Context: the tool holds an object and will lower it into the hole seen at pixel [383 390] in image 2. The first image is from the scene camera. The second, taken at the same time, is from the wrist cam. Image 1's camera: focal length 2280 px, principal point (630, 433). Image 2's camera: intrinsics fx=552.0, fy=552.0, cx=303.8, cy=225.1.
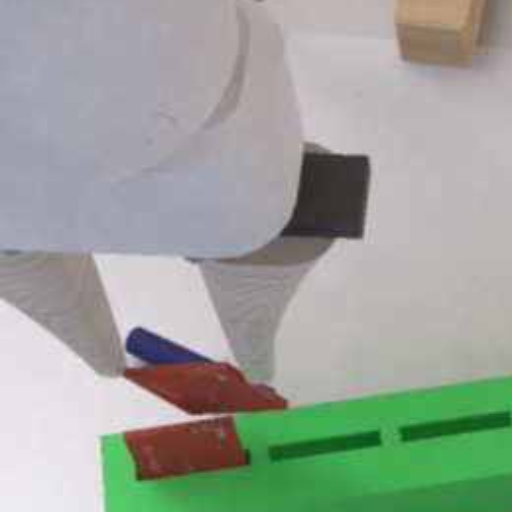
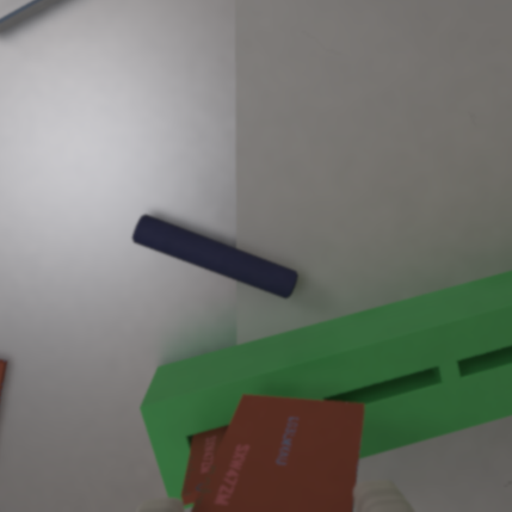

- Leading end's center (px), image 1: (240, 408)
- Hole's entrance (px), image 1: (324, 445)
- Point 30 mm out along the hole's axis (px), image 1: (307, 384)
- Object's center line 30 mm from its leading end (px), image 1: (178, 371)
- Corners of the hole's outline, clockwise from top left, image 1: (267, 446), (380, 429), (382, 445), (269, 461)
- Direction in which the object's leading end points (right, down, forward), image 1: [0.28, 0.25, 0.93]
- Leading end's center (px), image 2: (302, 402)
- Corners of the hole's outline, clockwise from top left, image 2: (324, 398), (439, 366), (442, 383), (328, 415)
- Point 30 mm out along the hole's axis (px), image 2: (426, 471)
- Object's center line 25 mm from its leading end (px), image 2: (273, 506)
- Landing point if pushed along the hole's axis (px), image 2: (298, 381)
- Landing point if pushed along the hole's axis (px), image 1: (246, 428)

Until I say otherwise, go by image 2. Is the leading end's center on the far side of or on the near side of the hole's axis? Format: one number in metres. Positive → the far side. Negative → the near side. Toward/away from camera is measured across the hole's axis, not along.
-0.009

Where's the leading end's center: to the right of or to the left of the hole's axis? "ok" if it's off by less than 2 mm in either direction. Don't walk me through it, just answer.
Left

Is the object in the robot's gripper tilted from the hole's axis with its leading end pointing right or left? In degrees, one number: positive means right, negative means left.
18

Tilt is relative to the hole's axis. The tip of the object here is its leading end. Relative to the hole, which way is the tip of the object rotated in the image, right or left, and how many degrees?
Right, 18 degrees

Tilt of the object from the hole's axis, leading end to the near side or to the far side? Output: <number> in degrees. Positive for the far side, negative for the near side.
-7

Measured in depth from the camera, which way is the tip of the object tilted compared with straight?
Toward the camera

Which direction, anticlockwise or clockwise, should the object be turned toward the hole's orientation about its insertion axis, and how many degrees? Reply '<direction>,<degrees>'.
anticlockwise,12

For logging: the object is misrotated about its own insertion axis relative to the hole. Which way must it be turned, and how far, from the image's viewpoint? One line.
counterclockwise 12 degrees

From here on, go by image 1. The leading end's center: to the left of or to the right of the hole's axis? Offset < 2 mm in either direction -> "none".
Left

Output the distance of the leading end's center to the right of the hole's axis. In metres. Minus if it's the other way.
-0.016
